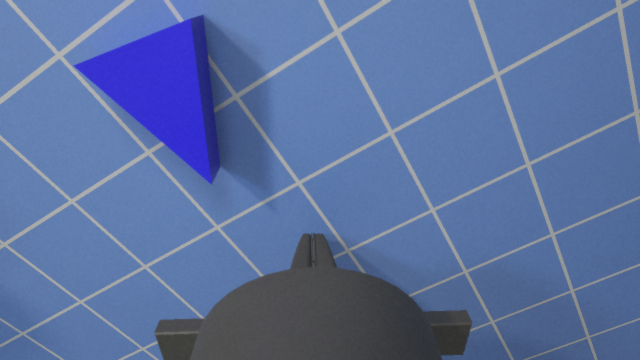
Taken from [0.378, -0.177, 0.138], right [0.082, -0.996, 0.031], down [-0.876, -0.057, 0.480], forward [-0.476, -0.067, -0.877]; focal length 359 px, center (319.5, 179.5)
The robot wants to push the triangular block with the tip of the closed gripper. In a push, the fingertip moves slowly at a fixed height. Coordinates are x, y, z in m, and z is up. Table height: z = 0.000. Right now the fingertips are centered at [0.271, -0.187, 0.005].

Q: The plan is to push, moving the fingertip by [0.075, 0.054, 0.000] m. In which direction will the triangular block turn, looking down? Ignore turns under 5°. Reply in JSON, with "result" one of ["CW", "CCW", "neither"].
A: {"result": "neither"}

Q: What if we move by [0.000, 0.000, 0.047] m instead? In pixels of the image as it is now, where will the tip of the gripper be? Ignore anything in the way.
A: [315, 328]

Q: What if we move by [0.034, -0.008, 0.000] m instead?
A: [337, 180]

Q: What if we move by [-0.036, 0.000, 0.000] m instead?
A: [307, 299]

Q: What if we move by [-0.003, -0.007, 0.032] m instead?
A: [332, 301]
